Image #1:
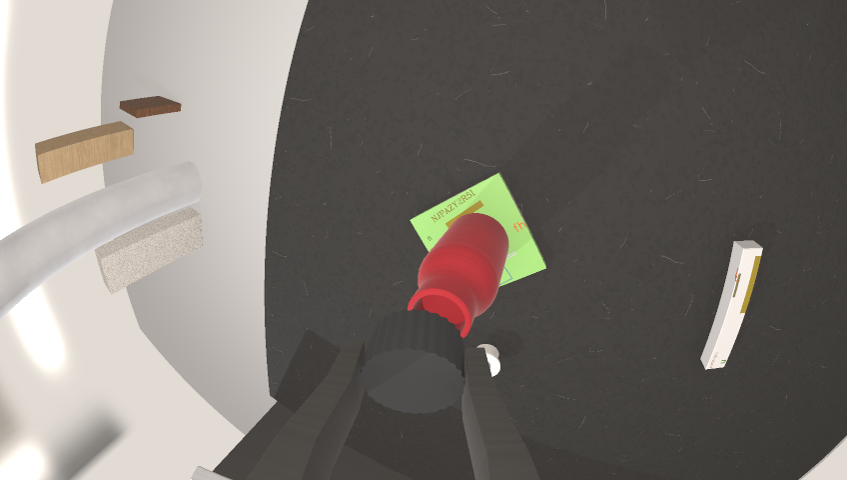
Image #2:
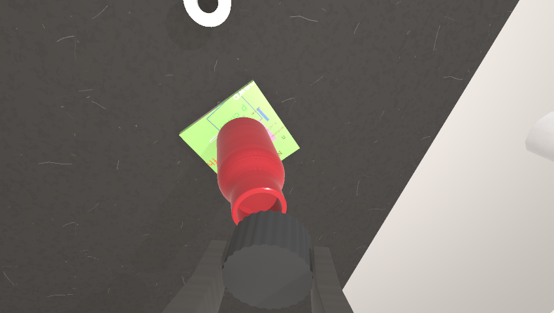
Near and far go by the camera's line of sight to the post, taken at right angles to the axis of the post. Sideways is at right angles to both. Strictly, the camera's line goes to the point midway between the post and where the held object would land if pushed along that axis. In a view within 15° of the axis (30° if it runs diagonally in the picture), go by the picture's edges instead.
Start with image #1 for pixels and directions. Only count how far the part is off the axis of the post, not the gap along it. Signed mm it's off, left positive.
2.4 mm
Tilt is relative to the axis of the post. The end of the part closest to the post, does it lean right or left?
It leans left.
